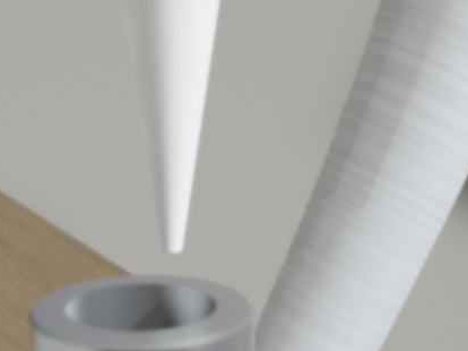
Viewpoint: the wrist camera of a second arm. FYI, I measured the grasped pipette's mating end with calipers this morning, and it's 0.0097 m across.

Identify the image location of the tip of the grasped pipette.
x=171, y=249
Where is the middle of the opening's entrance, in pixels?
x=141, y=305
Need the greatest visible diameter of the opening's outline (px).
151 px
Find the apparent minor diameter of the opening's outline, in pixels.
48 px
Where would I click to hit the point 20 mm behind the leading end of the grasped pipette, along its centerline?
x=170, y=18
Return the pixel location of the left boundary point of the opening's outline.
x=66, y=307
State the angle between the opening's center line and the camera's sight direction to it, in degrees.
72°
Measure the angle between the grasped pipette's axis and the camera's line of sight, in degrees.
70°
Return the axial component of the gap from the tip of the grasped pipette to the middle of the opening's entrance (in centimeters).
0.3 cm
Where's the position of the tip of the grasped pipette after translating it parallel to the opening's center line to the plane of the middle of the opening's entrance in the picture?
x=171, y=280
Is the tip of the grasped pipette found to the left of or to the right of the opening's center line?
right
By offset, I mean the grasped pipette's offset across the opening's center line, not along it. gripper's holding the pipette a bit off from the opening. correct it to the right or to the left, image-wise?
to the left
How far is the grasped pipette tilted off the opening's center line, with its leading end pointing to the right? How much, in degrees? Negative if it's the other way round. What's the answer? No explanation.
0
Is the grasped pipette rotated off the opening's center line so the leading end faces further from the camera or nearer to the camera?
further
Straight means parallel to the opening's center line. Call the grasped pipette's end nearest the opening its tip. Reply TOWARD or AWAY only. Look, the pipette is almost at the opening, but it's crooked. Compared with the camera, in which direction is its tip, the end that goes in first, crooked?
AWAY
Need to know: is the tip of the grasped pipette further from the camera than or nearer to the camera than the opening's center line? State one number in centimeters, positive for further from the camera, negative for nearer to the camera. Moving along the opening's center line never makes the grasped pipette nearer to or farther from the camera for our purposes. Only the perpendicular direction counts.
0.7
